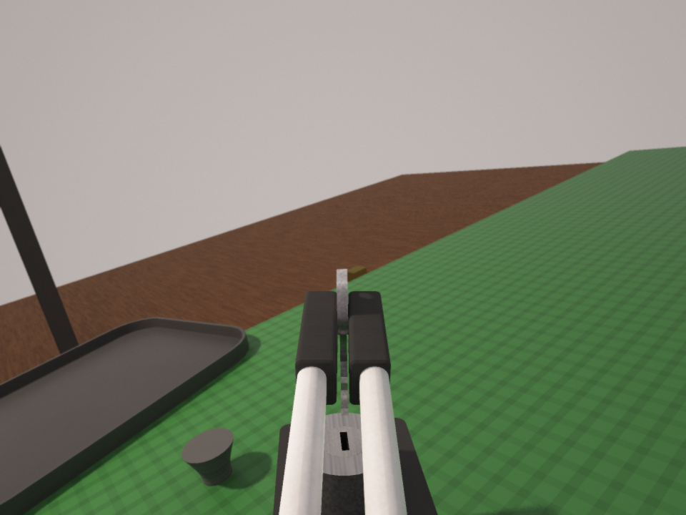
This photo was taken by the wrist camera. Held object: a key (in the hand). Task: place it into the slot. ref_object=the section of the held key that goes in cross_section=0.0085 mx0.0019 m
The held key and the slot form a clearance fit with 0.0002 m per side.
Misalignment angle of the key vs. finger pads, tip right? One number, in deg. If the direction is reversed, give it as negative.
1
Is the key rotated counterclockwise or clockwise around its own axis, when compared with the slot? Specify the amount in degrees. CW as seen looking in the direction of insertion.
Clockwise, 5 degrees
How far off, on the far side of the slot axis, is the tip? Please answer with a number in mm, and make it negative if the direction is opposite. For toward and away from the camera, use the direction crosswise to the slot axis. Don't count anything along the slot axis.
-3.5
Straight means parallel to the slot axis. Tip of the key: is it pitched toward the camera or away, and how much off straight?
Toward, 14°
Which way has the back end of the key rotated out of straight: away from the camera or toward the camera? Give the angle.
Away from the camera, 14°
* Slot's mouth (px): (344, 441)
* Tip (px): (344, 413)
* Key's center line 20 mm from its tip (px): (343, 344)
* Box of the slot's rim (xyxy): [339, 431, 349, 450]
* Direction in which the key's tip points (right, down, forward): [0.02, 1.00, 0.01]
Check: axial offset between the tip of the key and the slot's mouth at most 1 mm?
No
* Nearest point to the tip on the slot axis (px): (343, 406)
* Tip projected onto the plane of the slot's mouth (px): (345, 448)
